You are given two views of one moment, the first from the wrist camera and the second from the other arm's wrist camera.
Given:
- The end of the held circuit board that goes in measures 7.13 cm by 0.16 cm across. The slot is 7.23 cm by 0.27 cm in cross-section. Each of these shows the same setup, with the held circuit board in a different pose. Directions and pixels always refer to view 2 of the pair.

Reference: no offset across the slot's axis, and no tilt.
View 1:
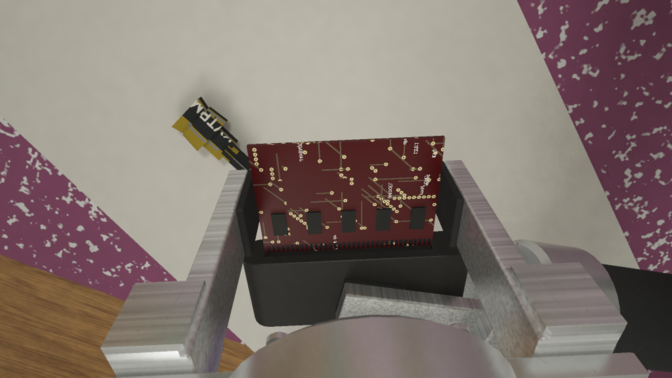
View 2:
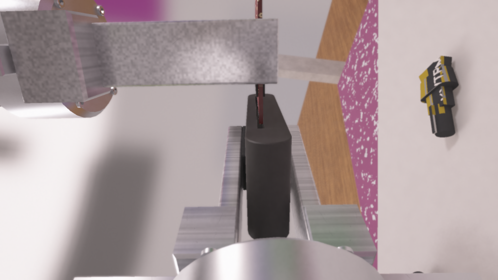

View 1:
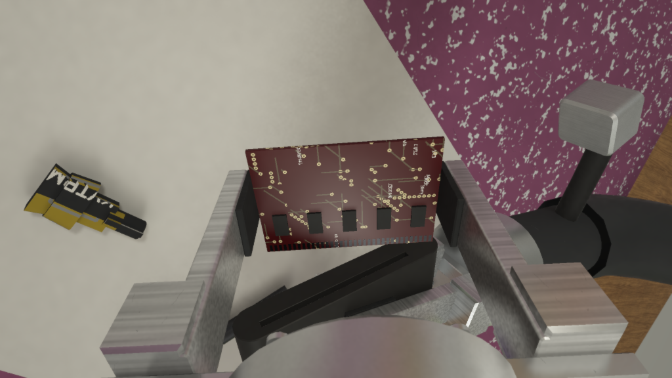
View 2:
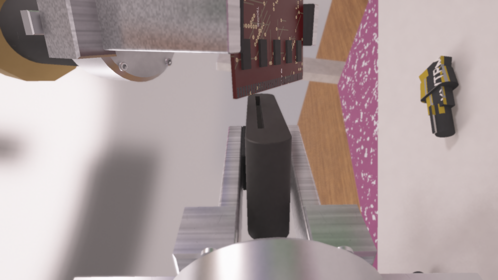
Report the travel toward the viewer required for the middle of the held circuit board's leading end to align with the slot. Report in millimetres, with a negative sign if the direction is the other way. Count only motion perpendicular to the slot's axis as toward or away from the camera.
-9.6
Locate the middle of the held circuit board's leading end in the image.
[275, 87]

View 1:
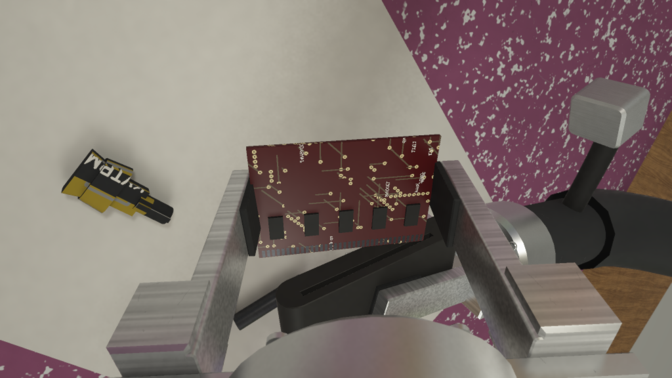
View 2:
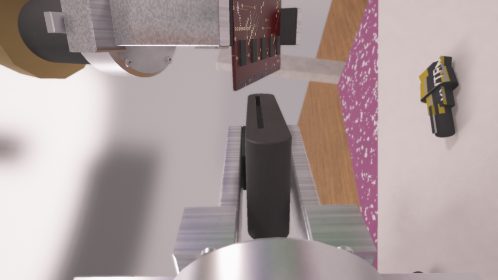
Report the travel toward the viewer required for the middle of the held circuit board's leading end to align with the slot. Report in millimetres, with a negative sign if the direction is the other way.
14.1
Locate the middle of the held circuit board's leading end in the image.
[261, 78]

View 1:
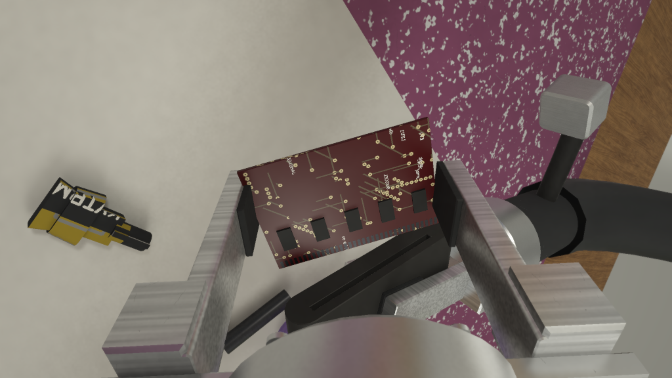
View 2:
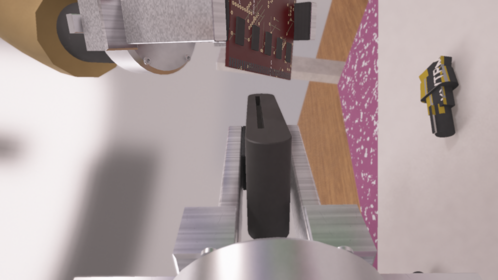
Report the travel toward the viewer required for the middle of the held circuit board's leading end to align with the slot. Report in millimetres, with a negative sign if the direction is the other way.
7.6
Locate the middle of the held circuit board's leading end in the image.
[264, 74]

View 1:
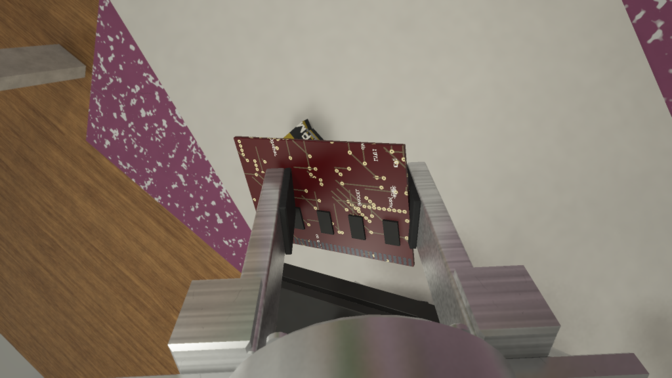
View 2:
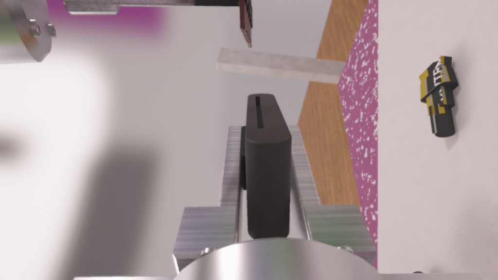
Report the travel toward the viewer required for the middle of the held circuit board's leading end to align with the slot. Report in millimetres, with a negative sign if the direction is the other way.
0.1
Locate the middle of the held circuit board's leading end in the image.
[247, 40]
